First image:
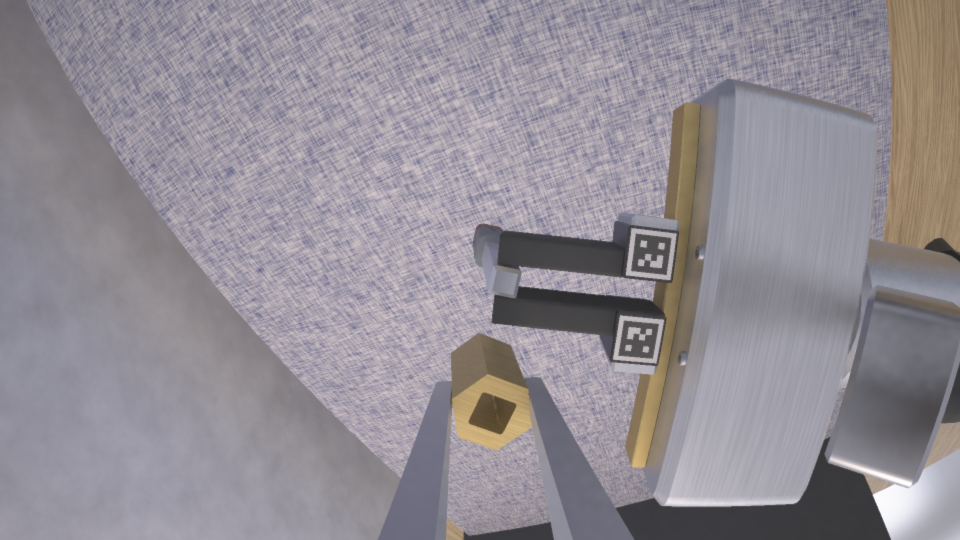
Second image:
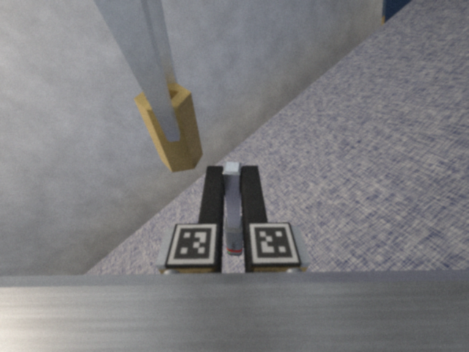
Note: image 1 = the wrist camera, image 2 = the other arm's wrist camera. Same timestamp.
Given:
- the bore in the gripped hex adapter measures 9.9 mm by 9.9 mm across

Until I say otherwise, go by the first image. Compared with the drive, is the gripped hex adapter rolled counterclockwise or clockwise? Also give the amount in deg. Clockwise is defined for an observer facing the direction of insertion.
12° clockwise
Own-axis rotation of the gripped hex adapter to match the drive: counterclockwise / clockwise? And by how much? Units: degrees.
12° counterclockwise
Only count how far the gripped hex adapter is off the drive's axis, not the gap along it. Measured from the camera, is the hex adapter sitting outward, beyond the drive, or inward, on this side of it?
Outward
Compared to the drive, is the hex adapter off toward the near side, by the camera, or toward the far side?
Toward the far side, 25.1 mm.
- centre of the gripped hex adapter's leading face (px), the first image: x=482, y=364
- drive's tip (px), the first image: x=505, y=282
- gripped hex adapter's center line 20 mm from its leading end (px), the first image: x=487, y=389
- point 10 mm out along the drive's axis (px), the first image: x=507, y=289
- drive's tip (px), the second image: x=232, y=166
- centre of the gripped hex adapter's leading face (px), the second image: x=182, y=158
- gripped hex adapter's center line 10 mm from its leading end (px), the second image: x=178, y=144
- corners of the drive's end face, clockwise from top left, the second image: x=226, y=161, x=240, y=162, x=238, y=172, x=224, y=171
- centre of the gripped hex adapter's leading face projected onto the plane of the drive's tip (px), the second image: x=184, y=161
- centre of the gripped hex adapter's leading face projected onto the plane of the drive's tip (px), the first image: x=482, y=361
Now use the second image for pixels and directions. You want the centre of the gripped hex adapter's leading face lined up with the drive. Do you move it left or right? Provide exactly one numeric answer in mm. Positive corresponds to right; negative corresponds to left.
25.9
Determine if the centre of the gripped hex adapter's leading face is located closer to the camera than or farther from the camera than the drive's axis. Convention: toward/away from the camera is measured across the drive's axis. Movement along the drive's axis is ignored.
farther
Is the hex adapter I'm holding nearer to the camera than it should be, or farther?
It's farther than it should be.
